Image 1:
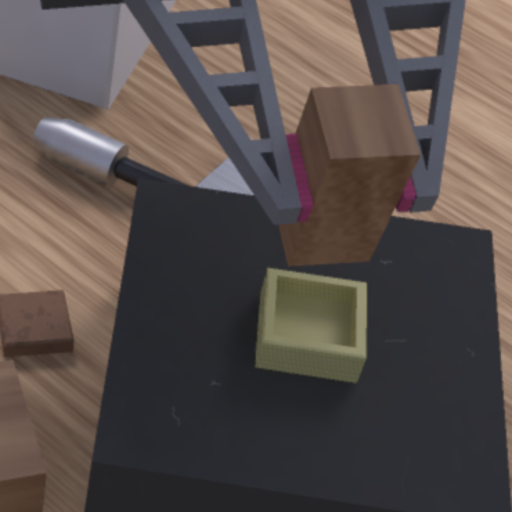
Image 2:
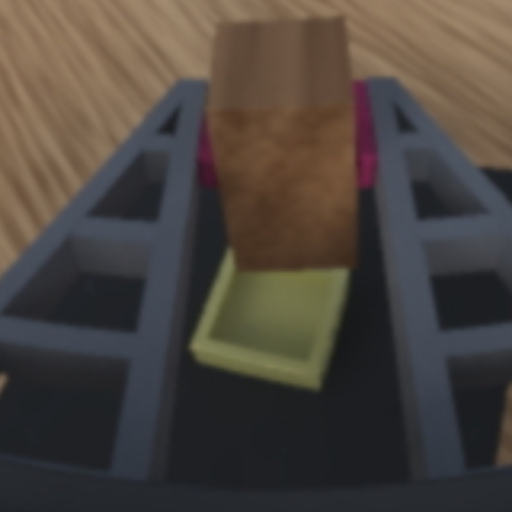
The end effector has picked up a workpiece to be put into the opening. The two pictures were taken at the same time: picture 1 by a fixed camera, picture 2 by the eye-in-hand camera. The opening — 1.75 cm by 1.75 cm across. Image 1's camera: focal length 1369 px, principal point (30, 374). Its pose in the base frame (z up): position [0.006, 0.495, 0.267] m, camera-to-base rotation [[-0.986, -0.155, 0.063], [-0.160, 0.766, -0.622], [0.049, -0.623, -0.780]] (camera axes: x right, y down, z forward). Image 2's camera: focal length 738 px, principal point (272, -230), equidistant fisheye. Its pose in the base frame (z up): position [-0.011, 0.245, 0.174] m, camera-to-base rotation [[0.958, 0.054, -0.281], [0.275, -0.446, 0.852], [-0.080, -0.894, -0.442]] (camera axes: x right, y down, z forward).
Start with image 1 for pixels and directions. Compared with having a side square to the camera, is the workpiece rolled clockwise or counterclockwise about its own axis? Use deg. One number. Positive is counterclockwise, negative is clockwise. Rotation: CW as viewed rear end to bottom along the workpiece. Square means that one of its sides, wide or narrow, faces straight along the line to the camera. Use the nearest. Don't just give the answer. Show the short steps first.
Across its bottom, its midline runs from (280, 232) to (359, 227)
Square to the camera, that would run from (281, 215) to (359, 244)
So it's rolled about 30° counterclockwise
Answer: +30

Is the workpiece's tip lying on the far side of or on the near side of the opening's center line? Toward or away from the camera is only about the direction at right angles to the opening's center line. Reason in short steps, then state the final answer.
Image 1: bottom at (320, 230), opening at (315, 310)
Image 2: bottom at (295, 227), opening at (271, 308)
Let g be the gap along the axis, d the offset away from image 1's camera, and s the offset to the right in image 1
s ≈ -4.1 mm
In image 1 it looks 15.6 mm out along the axis: 0.69 g + 0.73 d + 0.01 s = 15.6
In image 2 it looks 11.3 mm out along the axis: 0.38 g - 0.73 d + 0.57 s = 11.3
Solving: g = 27.4 mm, d = -4.4 mm
Answer: near side

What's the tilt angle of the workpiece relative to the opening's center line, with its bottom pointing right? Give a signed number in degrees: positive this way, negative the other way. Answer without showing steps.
-4

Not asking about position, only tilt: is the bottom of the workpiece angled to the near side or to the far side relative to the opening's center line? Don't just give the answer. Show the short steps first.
Bottom at (320, 230)
30 mm back along its center line: (360, 132)
If it were straight, that would be at (355, 113)
The difference has a component of 15.0 px to the near side
At about 3.57 px/mm, that's 15.0 / 3.57 = 4.2 mm
Its rear end leans asin(4.2 / 30) = 8° that way, so its bottom points to the far side
Answer: far side

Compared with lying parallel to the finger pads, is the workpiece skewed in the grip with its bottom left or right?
left

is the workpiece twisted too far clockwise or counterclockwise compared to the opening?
counterclockwise

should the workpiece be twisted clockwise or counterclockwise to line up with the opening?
clockwise

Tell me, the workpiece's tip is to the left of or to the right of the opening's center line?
left

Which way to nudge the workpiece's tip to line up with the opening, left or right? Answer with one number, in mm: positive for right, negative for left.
+4.1

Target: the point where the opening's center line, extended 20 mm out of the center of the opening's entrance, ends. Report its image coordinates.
(336, 246)

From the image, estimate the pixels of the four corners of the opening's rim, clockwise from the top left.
(277, 275), (357, 287), (356, 347), (273, 335)

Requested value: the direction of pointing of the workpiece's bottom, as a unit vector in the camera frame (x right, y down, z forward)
[-0.06, 0.50, 0.87]

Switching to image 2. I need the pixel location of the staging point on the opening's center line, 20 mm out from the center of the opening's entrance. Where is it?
(260, 261)

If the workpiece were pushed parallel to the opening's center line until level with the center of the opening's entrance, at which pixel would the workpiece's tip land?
(304, 296)

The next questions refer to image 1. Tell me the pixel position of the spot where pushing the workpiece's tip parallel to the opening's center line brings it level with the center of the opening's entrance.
(292, 319)
